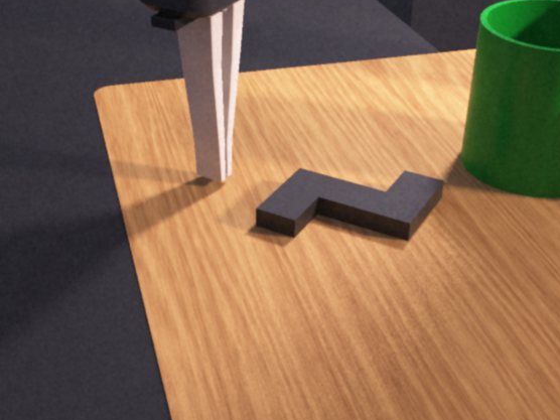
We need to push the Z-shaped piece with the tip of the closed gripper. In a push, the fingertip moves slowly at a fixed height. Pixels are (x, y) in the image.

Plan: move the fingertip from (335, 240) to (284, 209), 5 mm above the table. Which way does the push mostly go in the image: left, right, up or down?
left

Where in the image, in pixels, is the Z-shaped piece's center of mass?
(351, 202)

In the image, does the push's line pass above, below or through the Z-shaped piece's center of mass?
Below it

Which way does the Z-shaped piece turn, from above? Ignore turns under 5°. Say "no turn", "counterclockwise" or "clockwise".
clockwise
